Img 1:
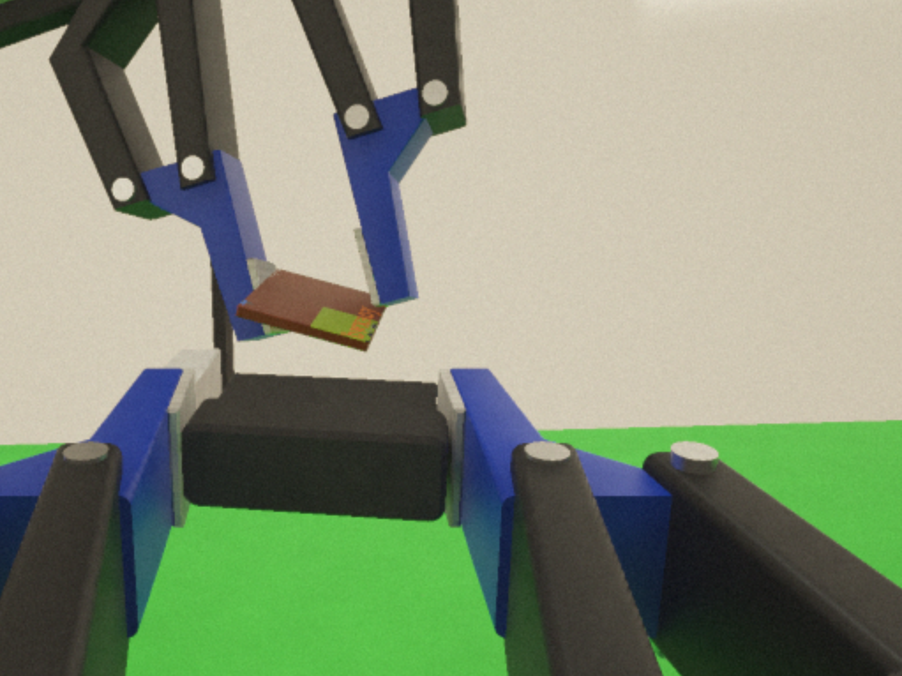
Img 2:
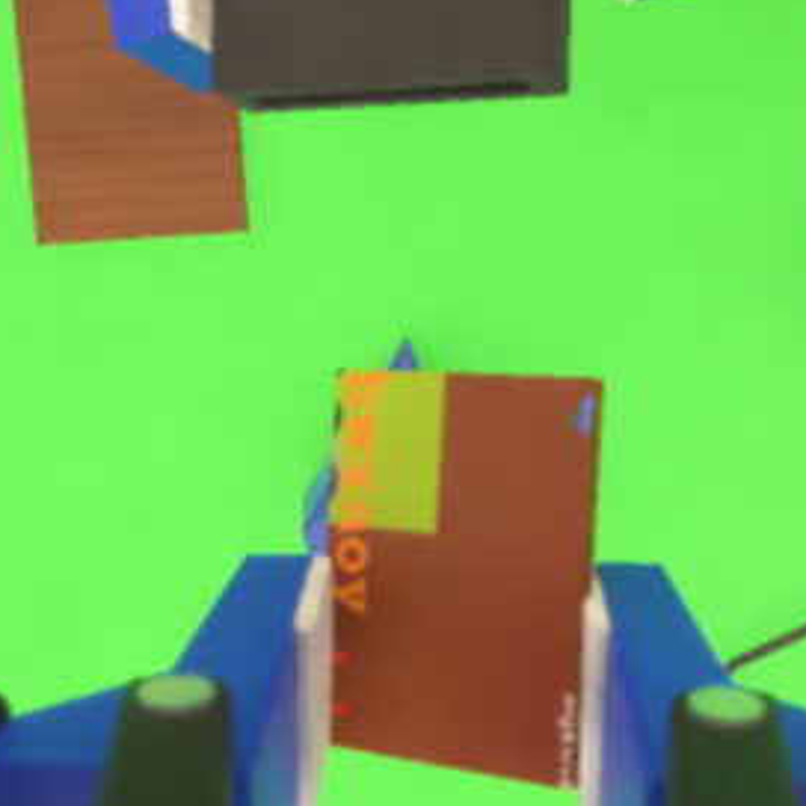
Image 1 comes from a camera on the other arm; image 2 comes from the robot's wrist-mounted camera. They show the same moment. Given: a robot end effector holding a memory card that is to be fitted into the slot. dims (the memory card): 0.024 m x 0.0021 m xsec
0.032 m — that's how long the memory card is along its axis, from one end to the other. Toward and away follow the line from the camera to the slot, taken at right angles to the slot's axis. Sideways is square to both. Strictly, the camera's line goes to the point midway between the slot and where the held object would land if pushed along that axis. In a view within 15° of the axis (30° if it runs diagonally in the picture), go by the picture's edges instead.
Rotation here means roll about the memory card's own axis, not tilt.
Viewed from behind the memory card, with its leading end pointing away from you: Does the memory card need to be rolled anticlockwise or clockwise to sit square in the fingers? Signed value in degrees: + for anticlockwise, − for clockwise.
-30

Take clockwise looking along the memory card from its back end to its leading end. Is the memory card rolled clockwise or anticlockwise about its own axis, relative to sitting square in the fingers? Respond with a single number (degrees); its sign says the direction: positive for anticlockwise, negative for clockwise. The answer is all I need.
30

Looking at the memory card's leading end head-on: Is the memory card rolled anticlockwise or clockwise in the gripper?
Clockwise

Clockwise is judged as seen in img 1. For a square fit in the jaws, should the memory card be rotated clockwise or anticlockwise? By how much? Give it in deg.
30 degrees anticlockwise
